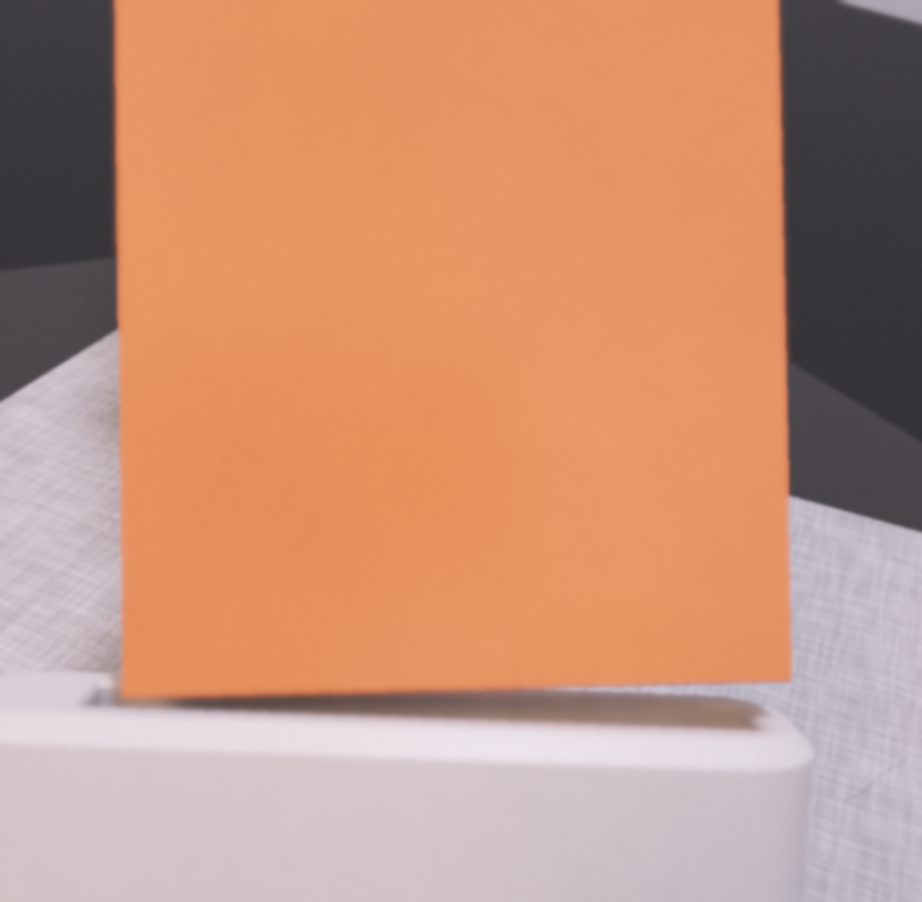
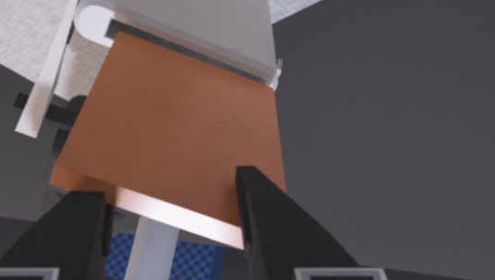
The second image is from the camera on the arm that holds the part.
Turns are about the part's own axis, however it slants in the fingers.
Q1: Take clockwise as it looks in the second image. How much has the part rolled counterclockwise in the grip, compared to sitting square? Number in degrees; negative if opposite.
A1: -20
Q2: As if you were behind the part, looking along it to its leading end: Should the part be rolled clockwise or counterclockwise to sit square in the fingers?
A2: Counterclockwise
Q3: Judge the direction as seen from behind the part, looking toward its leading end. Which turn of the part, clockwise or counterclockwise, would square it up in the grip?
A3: Counterclockwise
